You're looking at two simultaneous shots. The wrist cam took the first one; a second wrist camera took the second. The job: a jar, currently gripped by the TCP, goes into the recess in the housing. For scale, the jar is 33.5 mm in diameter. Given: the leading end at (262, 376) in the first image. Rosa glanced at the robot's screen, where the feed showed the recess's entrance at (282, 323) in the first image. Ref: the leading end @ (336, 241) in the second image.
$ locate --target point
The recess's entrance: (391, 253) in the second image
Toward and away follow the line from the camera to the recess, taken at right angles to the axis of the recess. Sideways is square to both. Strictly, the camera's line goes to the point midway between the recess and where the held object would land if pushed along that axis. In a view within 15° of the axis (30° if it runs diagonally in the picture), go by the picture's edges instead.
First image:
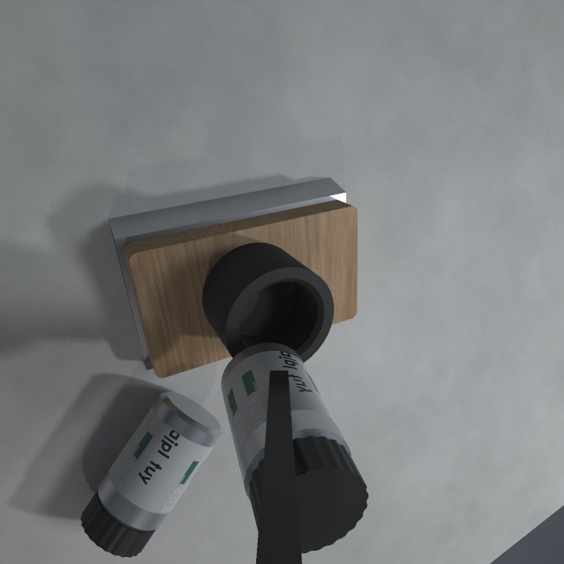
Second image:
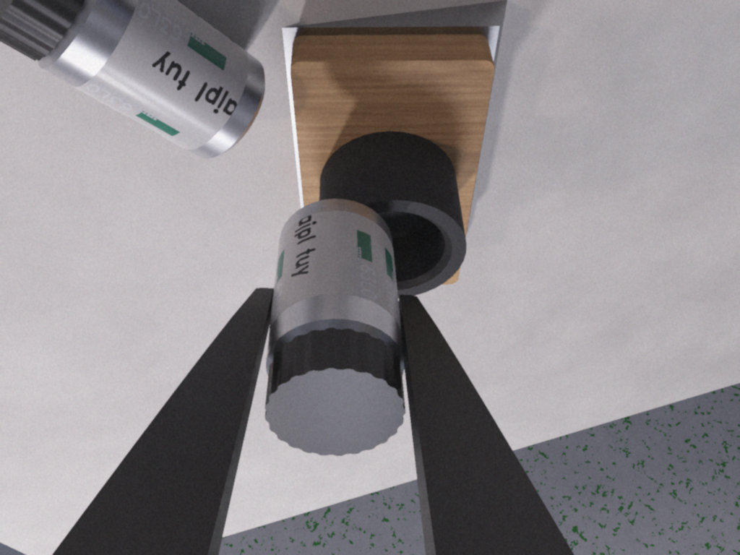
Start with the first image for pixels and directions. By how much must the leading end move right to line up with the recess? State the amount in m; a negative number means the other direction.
0.020
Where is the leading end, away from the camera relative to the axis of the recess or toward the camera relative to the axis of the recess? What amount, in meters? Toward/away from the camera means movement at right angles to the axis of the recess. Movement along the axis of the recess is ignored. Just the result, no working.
away, 0.009 m
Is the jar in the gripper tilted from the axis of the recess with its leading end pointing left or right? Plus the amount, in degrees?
right, 9°
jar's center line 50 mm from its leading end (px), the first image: (299, 473)
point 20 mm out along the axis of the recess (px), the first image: (305, 347)
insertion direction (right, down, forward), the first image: [-0.42, -0.37, 0.83]
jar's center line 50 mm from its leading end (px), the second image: (335, 367)
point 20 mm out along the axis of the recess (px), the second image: (394, 303)
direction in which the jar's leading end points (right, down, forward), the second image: [-0.04, -0.65, 0.76]
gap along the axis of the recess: 0.006 m
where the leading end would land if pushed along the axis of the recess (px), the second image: (336, 226)
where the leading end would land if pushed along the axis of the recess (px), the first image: (256, 368)
